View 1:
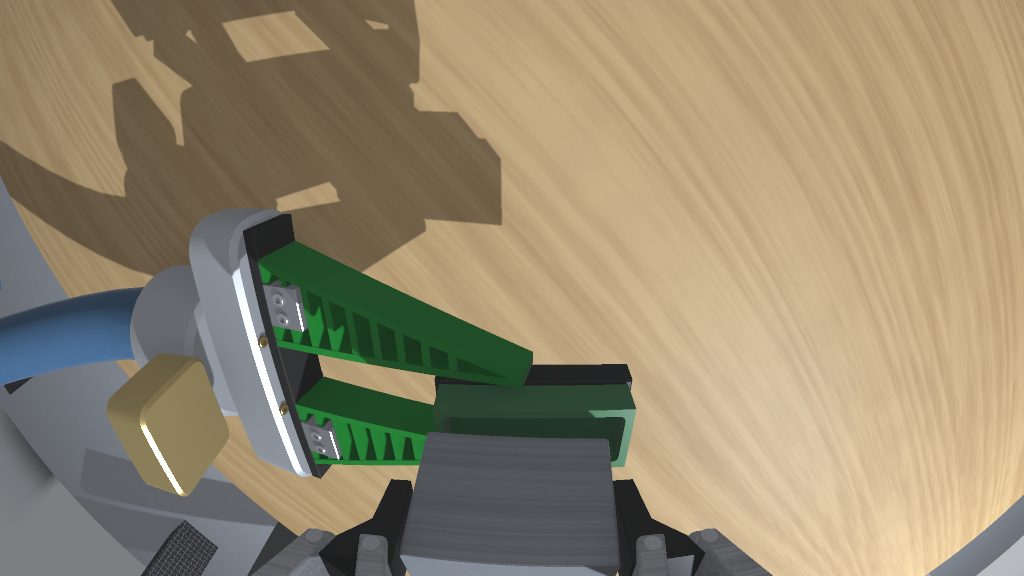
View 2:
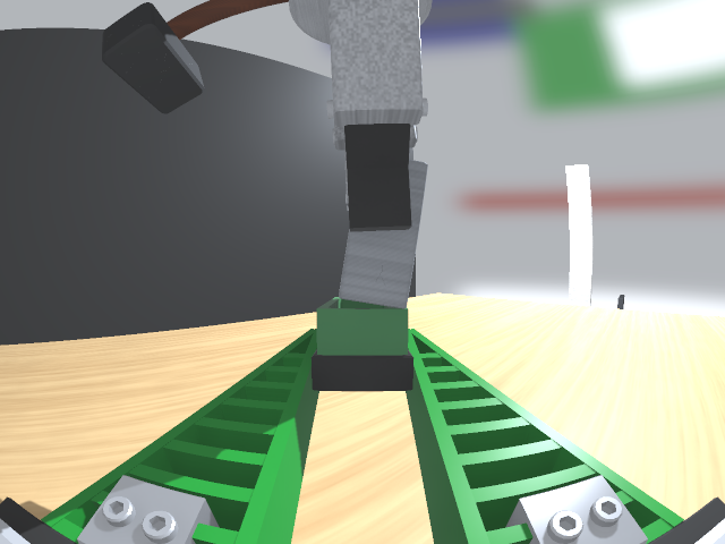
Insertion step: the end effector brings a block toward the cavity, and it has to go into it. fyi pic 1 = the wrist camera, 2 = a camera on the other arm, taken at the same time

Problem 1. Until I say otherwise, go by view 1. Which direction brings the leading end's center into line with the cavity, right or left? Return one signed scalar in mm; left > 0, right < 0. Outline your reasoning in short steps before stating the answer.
Leading end at [517, 454], cavity at [534, 442]
Gap along the axis ≈ 2.9 mm
Pushed straight in, it lands at [517, 448]
Its miss has a component of 17.2 px left
Scale that way ≈ 3.12 px/mm
Offset = 17.2 / 3.12 = 5.5 mm
=> -5.5

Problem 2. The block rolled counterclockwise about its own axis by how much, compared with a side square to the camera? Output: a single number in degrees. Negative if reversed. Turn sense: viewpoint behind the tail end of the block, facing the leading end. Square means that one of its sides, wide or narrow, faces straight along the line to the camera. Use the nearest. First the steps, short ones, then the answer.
Across its leading end, its midline runs from [430, 449] to [604, 456]
Square to the camera, that would run from [430, 447] to [604, 457]
So it's rolled about 2° counterclockwise
=> 2

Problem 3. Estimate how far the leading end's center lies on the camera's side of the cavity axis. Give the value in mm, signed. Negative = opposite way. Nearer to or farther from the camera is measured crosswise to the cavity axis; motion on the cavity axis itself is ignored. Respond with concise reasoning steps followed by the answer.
View 1: leading end at [517, 454], cavity at [534, 442]
View 2: leading end at [370, 294], cavity at [362, 301]
Let g be the gap along the axis, d the offset away from view 1's camera, and s the offset to the right in view 1
s ≈ -5.5 mm
In view 1 it looks 3.8 mm out along the axis: 0.69 g + 0.72 d + 0.02 s = 3.8
In view 2 it looks 2.5 mm out along the axis: 1.0 g + 0.07 s = 2.5
Solving: g = 2.9 mm, d = 2.7 mm
=> -2.7

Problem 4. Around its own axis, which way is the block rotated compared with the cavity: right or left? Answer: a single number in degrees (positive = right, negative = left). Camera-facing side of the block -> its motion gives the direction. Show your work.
Across its leading end, its midline runs from [430, 449] to [604, 456]
Matched to the cavity, that would run from [430, 449] to [604, 456]
So it's rolled about 0°
=> 0

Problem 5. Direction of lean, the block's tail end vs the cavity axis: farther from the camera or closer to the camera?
Farther
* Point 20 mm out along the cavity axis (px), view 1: [536, 489]
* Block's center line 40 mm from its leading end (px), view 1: [509, 570]
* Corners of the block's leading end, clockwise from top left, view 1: [426, 430], [609, 437], [600, 472], [434, 465]
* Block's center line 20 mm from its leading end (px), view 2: [379, 239]
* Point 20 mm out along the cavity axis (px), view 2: [362, 248]
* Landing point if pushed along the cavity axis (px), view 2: [370, 302]
